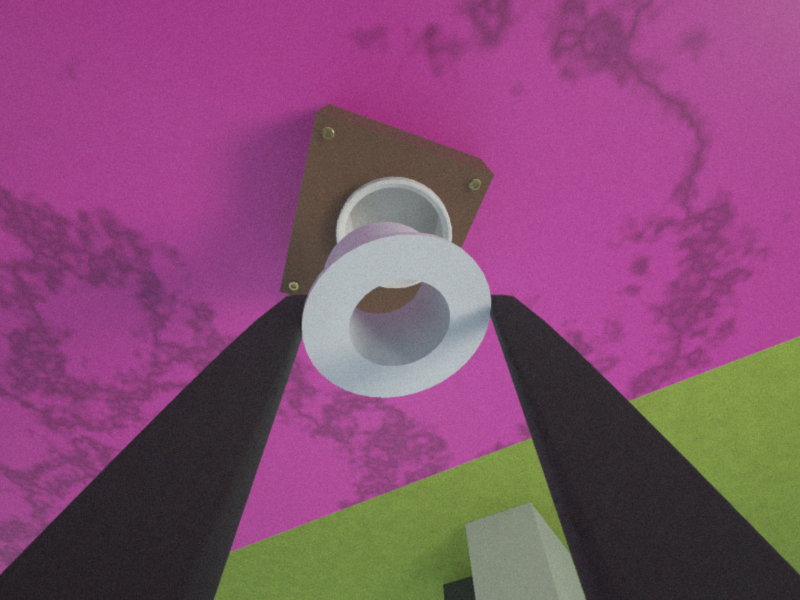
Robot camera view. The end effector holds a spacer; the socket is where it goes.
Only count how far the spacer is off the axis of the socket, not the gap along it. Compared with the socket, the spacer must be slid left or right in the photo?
Right
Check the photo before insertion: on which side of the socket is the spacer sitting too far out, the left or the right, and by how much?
The left, 3.3 mm
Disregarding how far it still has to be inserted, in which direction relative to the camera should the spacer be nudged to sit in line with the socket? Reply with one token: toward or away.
toward
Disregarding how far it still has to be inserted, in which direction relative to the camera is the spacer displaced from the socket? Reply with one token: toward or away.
away
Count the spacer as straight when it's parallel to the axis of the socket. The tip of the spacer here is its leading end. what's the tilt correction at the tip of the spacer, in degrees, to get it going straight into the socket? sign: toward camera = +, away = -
+2°
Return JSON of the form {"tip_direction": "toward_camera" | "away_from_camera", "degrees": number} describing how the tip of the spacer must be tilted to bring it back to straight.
{"tip_direction": "toward_camera", "degrees": 2}
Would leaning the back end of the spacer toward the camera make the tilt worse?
Yes
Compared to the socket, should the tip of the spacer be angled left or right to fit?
Right.
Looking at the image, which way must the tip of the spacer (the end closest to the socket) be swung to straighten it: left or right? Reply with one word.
right
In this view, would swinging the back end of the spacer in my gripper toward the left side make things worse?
No
